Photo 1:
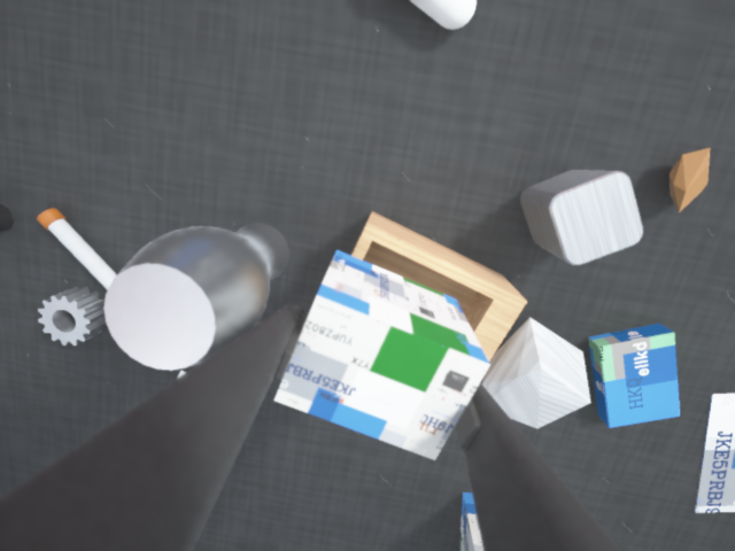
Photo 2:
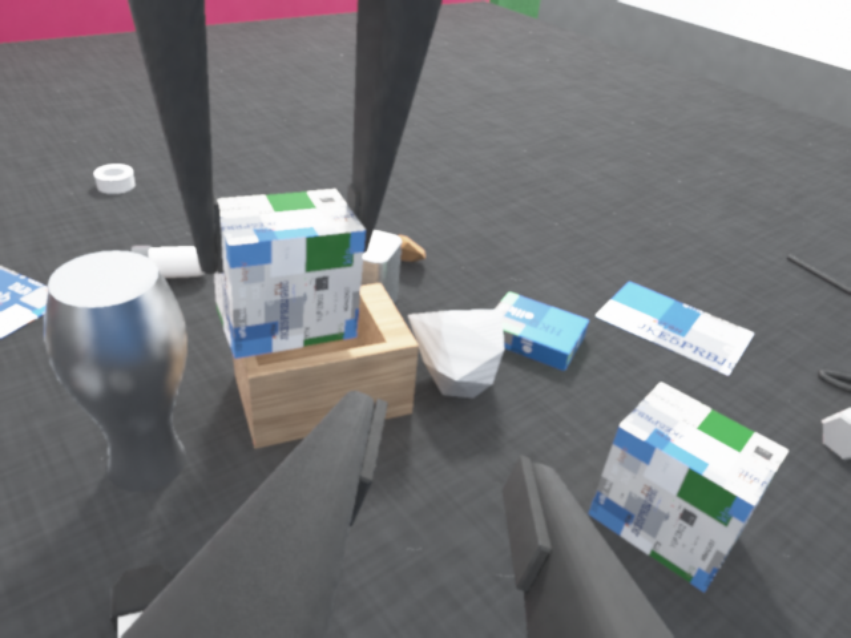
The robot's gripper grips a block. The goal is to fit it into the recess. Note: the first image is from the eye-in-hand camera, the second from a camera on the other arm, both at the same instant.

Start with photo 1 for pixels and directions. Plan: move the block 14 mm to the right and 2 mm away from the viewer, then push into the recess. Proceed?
No. Swing the block's rear end 2° to the left, pivoting on its leading end. Roll it 3° clockwise, as seen from its rear end. Then make that move, and push it straight in.
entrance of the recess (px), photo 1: (411,311)
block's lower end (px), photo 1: (379,312)
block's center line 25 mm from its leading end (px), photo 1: (379,337)
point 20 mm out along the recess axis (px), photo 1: (413,328)
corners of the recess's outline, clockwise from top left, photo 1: (372,240), (494,299), (447,376), (332,322)
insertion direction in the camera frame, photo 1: [0.07, -0.27, 0.96]
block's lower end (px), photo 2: (286,323)
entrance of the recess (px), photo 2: (312,326)
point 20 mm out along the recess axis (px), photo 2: (312,292)
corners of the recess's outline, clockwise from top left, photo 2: (240,310), (359,292), (387,342), (258,366)
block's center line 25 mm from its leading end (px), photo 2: (286,278)
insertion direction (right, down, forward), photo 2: [-0.08, 0.80, 0.59]
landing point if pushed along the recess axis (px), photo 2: (286,336)
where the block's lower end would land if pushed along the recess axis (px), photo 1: (380,306)
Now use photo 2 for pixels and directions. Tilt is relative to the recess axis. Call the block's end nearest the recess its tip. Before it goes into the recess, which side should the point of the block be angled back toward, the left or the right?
It should be angled back toward the right.
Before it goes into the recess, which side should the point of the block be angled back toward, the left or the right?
It should be angled back toward the right.
